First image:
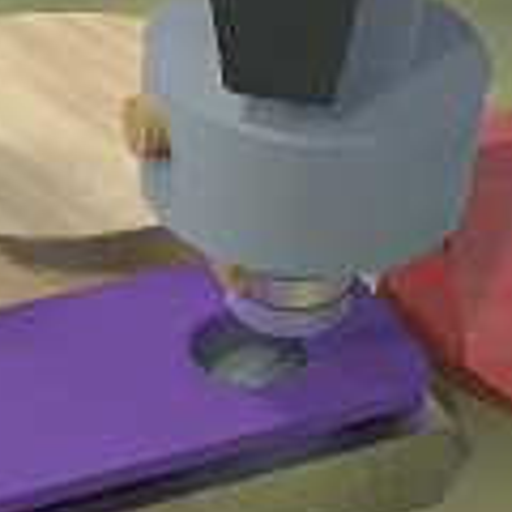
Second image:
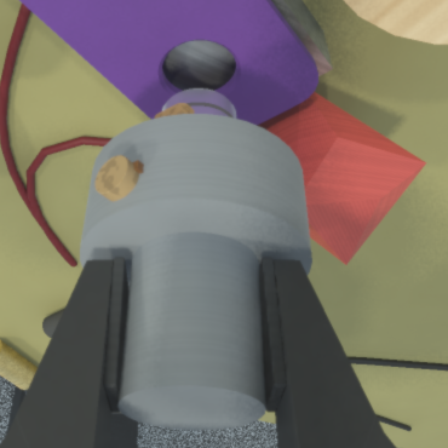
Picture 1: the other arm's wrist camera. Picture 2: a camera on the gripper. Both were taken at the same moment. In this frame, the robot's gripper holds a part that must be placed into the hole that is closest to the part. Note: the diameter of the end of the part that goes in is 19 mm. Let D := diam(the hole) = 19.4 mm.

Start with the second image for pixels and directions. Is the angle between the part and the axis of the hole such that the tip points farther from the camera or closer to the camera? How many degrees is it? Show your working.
If it were straight, the part would be seen about 44° from end-on
It's seen about 46° from end-on
Its back end leans 46 - 44 = 2° farther from the camera, so its tip points closer to the camera
Answer: 2° closer
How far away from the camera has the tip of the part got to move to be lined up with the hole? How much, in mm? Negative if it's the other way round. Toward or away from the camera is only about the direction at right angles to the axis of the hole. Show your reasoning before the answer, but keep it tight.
The second image: tip at [198, 114], hole at [199, 73]
The first image: tip at [287, 301], hole at [251, 344]
Let g be the gap along the axis, d the offset away from the second image's camera, and s the offset to the right in the second image
s ≈ -0.4 mm
In the second image it looks 10.2 mm out along the axis: 0.64 g + 0.77 d = 10.2
In the first image it looks 6.9 mm out along the axis: 0.8 g - 0.09 d + 0.59 s = 6.9
Solving: g = 9.5 mm, d = 5.3 mm
Answer: -5.3
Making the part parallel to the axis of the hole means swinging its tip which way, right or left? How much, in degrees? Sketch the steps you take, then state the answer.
Tip at [198, 114]
50 mm back along its center line: [194, 293]
If it were straight, that would be at [203, 288]
The difference has a component of 9.3 px left
At about 4.96 px/mm, that's 9.3 / 4.96 = 1.9 mm
Its back end leans asin(1.9 / 50) = 2° that way, so its tip points right
Answer: 2° left
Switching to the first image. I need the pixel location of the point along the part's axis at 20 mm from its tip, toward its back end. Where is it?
[300, 193]
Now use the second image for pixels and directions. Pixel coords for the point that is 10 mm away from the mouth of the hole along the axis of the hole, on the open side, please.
[200, 100]
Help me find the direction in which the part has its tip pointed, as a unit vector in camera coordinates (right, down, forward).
[0.04, -0.80, 0.60]
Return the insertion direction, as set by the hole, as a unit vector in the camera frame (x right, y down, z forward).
[0.00, -0.77, 0.64]
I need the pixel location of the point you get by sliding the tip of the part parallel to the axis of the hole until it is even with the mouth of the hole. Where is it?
[198, 89]
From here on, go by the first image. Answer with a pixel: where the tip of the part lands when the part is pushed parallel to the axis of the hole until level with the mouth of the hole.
[284, 350]
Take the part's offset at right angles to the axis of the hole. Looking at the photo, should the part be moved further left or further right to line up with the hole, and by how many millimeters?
Further left, 5.2 mm
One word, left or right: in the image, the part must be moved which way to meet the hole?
left
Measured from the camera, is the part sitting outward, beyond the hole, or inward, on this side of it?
Inward
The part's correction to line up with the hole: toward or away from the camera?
Away
